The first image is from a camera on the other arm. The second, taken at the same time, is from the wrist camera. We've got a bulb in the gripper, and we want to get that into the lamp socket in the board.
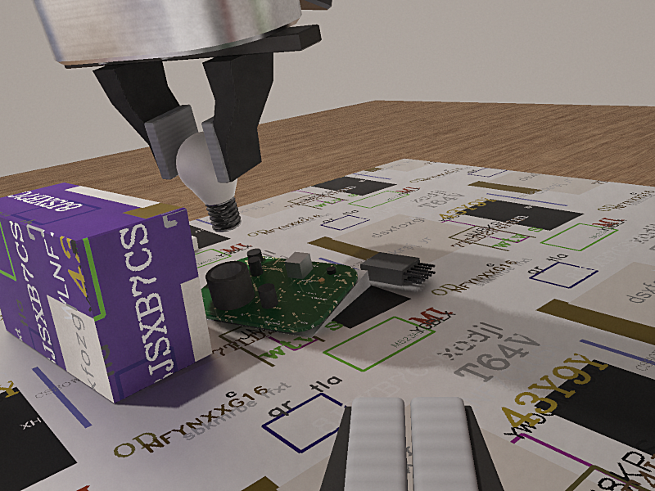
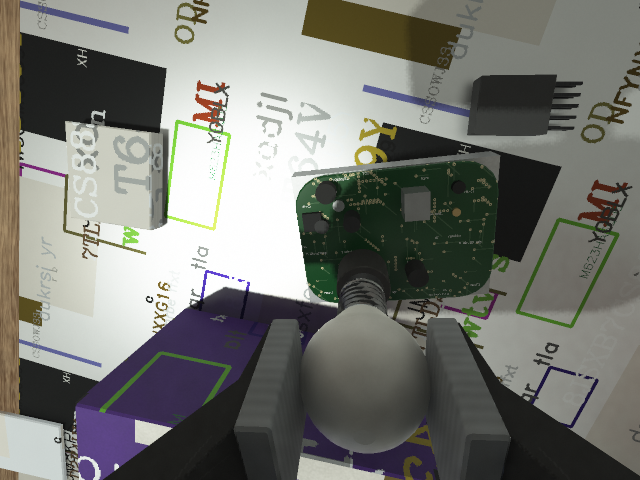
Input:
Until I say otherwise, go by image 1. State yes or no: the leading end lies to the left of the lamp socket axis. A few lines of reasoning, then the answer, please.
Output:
Leading end at (227, 225), lamp socket at (226, 271)
Gap along the axis ≈ 18.6 mm
Pushed straight in, it lands at (237, 261)
Its miss has a component of 13.2 px to the right
Scale that way ≈ 2.18 px/mm
Offset = 13.2 / 2.18 = 6.1 mm
=> No
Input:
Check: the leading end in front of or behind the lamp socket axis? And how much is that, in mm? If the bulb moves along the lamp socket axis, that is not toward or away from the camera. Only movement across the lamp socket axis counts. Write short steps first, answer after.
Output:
Image 1: leading end at (227, 225), lamp socket at (226, 271)
Image 2: leading end at (362, 296), lamp socket at (363, 290)
Let g be the gap along the axis, d the offset away from image 1's camera, and s the offset to the right in image 1
s ≈ 6.0 mm
In image 1 it looks 19.7 mm out along the axis: 0.89 g + 0.45 d - 0.01 s = 19.7
In image 2 it looks 1.9 mm out along the axis: 0.52 g - 0.61 d - 0.6 s = 1.9
Solving: g = 18.7 mm, d = 6.9 mm
=> Behind, 6.9 mm
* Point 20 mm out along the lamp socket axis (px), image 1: (215, 232)
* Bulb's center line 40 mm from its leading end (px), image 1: (202, 142)
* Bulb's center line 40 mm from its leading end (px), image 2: (364, 415)
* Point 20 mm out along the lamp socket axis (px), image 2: (365, 324)
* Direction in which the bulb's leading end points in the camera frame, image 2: [0.11, -0.40, 0.91]
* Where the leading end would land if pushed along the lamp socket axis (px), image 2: (360, 268)
